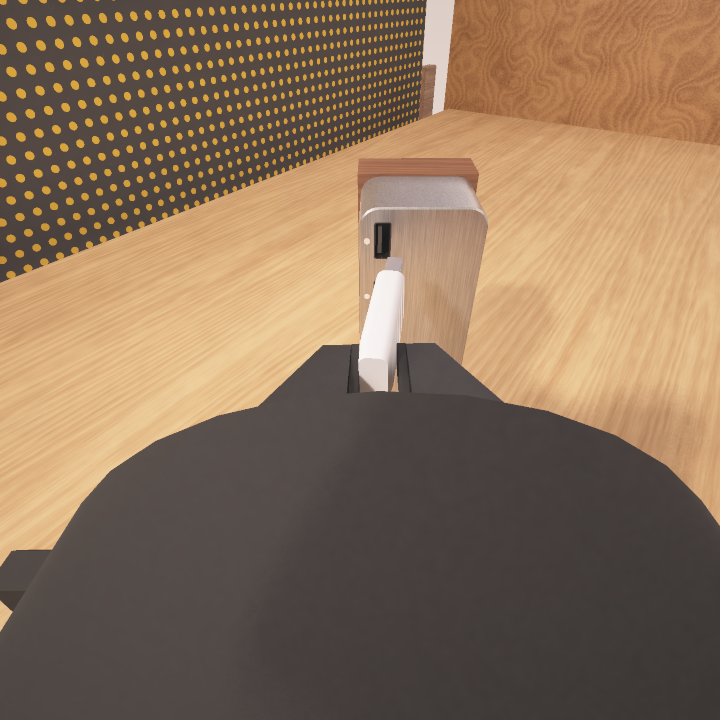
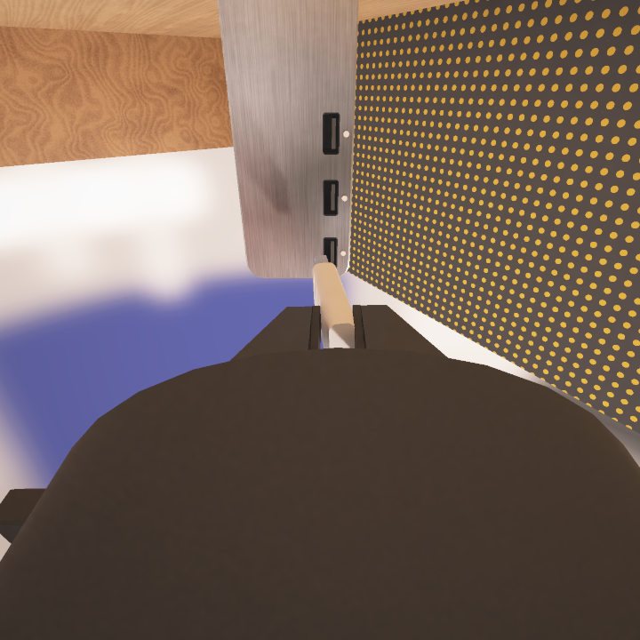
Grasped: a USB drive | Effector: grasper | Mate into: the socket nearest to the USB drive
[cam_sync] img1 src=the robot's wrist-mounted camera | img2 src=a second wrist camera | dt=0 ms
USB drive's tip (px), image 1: (394, 274)
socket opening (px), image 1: (382, 241)
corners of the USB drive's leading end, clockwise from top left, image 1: (387, 256), (402, 257), (401, 291), (387, 291)
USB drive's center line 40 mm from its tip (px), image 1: (378, 359)
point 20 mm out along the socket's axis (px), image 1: (383, 270)
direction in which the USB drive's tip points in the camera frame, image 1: [0.16, -0.65, 0.74]
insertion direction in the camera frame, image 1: [0.02, -0.66, 0.75]
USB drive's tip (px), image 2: (320, 270)
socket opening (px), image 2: (330, 253)
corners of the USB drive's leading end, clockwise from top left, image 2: (313, 255), (326, 254), (327, 285), (315, 286)
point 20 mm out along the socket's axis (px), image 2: (330, 273)
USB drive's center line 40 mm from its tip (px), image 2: (337, 330)
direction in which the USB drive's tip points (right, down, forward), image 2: [-0.11, -0.51, 0.85]
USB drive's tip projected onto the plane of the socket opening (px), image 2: (321, 250)
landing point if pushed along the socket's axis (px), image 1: (392, 244)
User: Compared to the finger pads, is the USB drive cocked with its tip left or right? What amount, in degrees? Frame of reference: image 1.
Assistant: right, 8°
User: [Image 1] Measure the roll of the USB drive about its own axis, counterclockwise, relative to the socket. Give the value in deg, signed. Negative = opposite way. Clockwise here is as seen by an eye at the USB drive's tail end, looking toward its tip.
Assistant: 2
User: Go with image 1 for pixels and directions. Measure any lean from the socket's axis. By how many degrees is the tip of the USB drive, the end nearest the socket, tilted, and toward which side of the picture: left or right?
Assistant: 8° to the right
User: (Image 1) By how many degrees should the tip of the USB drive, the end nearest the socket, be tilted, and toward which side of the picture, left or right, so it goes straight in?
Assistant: 8° to the left
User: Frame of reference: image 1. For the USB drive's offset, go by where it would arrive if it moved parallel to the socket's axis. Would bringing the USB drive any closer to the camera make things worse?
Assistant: No
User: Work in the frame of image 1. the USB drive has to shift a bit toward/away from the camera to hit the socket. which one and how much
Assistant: toward, 1.5 mm
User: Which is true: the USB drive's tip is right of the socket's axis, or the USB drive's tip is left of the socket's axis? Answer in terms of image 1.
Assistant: right
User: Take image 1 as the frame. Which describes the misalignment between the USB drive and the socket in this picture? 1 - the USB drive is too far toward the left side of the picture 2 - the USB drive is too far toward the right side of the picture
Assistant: 2
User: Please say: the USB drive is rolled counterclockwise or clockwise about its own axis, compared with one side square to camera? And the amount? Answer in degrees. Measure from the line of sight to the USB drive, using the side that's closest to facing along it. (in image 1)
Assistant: counterclockwise, 9°
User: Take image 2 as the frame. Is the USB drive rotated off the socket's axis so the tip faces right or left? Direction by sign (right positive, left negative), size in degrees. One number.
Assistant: -8
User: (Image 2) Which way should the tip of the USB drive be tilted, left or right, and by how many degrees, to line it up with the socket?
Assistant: Right, 8 degrees
